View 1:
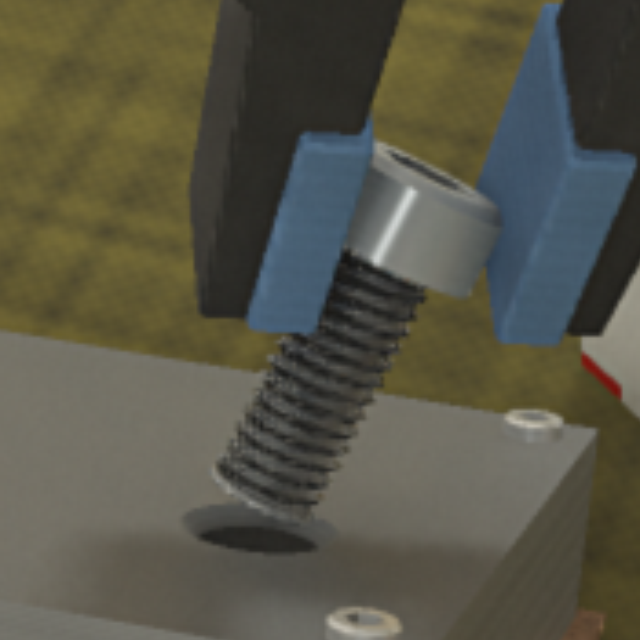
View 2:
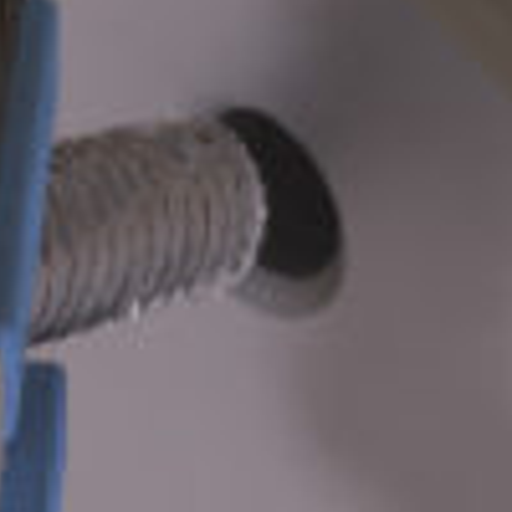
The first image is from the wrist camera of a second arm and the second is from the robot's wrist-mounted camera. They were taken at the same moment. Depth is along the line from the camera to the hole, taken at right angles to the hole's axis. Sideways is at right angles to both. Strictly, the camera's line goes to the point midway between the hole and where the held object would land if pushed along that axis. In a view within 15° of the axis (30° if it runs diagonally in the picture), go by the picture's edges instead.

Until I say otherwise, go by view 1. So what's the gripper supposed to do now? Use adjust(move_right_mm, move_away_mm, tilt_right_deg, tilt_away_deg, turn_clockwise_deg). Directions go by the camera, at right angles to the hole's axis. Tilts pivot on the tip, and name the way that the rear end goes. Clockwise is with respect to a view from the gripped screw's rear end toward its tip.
adjust(0.3, -2.3, -21, -4, 0)
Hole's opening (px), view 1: (259, 527)
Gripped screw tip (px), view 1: (259, 499)
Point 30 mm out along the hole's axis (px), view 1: (293, 180)
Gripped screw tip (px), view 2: (197, 204)
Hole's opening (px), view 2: (250, 206)
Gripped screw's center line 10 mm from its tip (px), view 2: (81, 230)
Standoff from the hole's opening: 2 mm
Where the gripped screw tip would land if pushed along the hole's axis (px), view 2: (219, 188)
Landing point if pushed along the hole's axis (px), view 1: (257, 519)
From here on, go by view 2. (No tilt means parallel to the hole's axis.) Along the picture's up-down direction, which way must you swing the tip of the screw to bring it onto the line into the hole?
Upward
